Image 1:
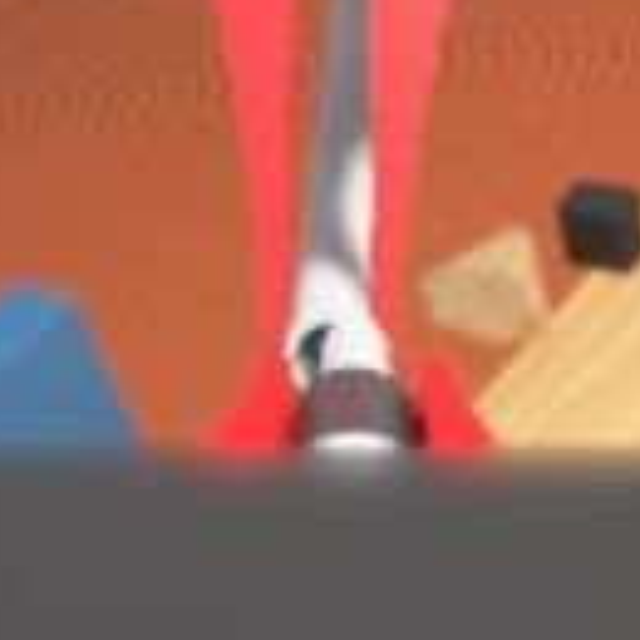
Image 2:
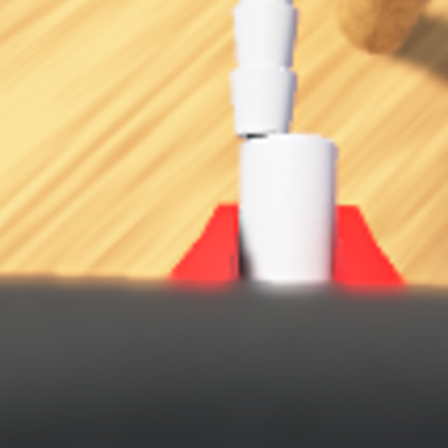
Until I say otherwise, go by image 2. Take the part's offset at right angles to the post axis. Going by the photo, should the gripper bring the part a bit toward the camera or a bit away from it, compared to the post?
A bit toward the camera, 2 mm.
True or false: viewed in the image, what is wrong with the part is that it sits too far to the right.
True
